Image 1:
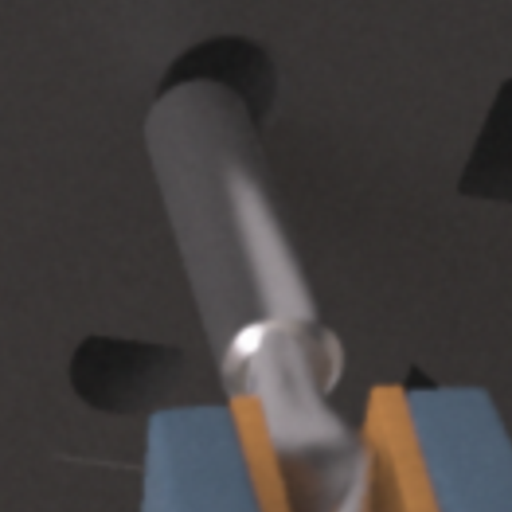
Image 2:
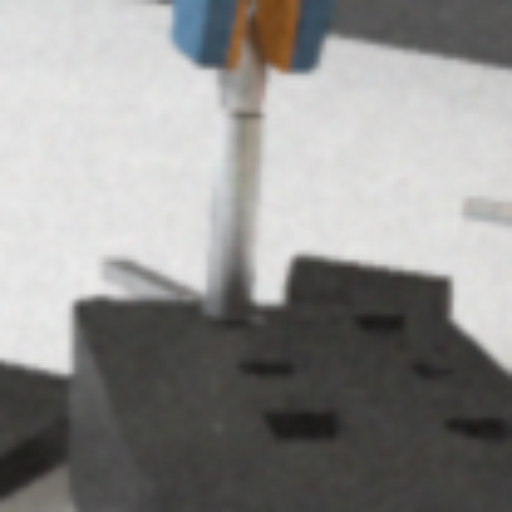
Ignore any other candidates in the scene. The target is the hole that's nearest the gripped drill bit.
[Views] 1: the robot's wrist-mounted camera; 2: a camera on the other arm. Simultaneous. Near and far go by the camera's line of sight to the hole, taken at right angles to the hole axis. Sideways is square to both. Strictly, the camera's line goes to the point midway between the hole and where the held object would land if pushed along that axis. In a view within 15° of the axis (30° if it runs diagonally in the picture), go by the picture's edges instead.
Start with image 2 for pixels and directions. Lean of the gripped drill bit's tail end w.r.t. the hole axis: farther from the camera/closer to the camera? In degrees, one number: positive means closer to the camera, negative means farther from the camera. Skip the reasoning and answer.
-1

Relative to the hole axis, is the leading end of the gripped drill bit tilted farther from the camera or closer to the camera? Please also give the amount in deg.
Closer, 1 degree

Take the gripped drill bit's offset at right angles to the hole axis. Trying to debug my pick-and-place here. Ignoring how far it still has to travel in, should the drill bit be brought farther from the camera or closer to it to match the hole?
Farther

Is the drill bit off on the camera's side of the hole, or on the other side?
the camera's side
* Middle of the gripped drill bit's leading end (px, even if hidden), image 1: (194, 121)
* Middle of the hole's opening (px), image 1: (223, 94)
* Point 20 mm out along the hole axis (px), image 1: (280, 261)
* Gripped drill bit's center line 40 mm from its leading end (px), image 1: (324, 487)
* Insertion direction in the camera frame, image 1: [-0.04, -0.64, 0.77]
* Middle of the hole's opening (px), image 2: (235, 319)
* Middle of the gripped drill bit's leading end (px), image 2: (228, 318)
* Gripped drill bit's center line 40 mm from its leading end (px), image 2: (244, 28)
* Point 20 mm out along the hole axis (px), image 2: (243, 181)
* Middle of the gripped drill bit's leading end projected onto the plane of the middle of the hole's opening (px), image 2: (228, 323)
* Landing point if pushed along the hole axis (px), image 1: (193, 116)
